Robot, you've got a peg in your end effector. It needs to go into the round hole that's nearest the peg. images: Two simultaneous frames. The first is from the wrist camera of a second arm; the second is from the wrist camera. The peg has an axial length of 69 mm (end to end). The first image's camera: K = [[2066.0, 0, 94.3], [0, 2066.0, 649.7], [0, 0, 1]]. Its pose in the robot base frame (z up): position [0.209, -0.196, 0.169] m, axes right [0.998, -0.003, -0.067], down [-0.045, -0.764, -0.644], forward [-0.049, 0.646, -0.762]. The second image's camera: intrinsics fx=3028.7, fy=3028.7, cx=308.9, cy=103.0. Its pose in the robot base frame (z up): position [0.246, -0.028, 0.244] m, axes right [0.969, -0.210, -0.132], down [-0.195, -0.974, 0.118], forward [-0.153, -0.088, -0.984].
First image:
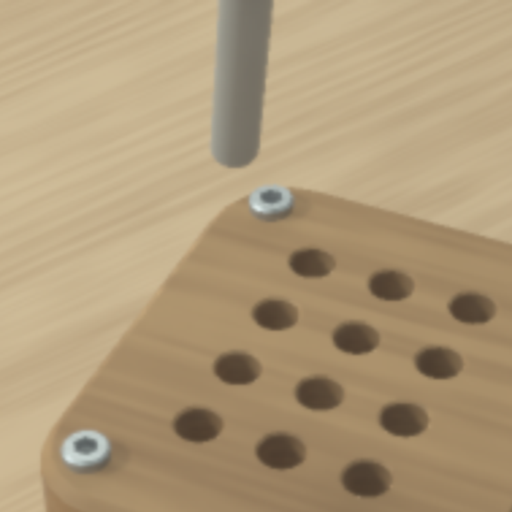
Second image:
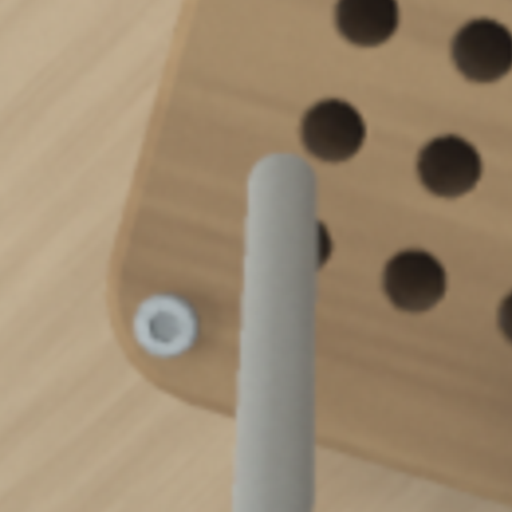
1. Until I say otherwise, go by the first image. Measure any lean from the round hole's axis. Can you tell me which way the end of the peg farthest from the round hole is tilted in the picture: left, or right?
Right
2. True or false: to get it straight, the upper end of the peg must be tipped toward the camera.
False
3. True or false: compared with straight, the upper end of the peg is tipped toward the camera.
True
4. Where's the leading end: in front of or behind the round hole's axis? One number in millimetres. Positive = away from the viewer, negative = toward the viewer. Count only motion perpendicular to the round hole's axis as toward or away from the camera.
0.0
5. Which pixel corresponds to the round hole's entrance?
x=238, y=367
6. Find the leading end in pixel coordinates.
x=234, y=146
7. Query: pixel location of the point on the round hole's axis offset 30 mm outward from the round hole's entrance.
x=233, y=100
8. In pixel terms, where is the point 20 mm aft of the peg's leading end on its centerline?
x=245, y=3
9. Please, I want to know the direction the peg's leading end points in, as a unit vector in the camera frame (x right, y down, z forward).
[0.02, 0.32, 0.95]
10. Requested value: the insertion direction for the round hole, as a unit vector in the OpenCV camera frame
[0.07, 0.64, 0.76]
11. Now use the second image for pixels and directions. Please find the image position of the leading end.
x=283, y=183
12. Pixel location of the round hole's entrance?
x=333, y=131
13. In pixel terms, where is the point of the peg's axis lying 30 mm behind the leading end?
x=274, y=455
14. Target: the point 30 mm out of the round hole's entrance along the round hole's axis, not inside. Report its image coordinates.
x=272, y=194
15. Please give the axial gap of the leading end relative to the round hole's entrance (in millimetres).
25.3 mm
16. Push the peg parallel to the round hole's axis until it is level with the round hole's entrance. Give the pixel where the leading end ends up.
x=333, y=131
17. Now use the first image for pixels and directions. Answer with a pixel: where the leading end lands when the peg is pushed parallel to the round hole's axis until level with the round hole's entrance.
x=238, y=367
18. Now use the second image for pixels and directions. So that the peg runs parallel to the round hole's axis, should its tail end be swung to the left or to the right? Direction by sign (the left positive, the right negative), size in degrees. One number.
7
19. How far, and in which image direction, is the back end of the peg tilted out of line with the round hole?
7° to the right
